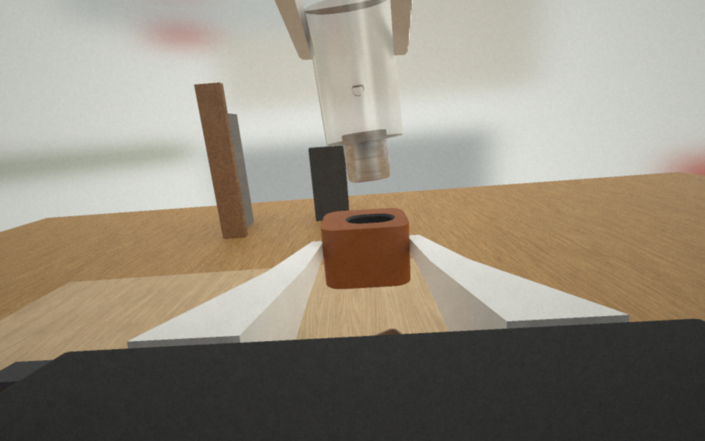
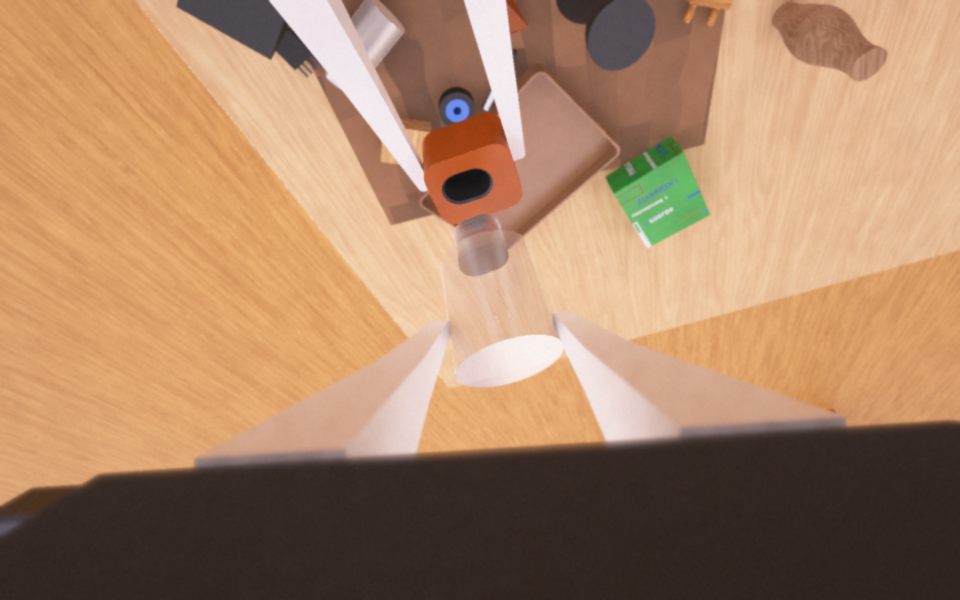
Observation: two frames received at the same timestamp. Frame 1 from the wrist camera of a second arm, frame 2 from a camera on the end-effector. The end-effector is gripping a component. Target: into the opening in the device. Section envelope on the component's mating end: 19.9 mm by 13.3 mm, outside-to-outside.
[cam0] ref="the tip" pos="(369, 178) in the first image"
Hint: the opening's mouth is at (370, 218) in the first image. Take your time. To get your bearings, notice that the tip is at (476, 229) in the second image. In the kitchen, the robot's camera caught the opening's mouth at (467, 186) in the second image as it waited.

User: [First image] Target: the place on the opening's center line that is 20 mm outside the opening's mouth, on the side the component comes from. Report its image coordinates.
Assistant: (367, 173)
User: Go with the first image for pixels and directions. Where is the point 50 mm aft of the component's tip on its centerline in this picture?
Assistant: (354, 60)
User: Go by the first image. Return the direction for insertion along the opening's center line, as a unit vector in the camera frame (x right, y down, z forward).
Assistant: [0.07, 0.96, 0.26]
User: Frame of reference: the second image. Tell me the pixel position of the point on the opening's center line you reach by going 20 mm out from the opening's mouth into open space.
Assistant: (471, 216)
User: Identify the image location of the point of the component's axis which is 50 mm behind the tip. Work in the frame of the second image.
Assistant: (497, 314)
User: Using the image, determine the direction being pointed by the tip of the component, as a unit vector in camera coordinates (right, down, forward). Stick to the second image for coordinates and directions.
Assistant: [-0.15, -0.69, 0.71]
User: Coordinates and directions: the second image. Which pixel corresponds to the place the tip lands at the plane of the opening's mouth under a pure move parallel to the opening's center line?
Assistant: (472, 205)
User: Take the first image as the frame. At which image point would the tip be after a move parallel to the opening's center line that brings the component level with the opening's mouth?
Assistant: (371, 212)
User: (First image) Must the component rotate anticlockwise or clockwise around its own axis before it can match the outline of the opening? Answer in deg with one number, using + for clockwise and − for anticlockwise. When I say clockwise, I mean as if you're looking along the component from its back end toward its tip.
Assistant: 1
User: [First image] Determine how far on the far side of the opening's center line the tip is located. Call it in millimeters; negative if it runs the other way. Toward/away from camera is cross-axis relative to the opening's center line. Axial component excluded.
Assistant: 10.0
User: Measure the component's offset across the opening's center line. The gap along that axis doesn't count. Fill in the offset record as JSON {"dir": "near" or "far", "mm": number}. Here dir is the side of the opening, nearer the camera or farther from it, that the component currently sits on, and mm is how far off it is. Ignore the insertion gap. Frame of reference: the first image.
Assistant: {"dir": "far", "mm": 10.0}
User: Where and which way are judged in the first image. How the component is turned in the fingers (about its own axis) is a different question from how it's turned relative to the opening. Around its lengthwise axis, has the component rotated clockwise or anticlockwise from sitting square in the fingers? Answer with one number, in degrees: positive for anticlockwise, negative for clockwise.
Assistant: 14
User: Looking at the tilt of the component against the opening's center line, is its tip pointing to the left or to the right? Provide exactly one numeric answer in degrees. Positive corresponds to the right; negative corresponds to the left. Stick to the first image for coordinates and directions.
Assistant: 4
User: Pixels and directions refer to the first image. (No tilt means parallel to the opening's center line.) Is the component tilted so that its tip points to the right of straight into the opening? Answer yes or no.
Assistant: yes
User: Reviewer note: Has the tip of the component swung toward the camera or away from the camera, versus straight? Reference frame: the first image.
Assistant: The tip has swung 3° away from the camera.
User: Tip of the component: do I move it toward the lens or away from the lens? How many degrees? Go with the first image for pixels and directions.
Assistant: Toward the lens, 3°
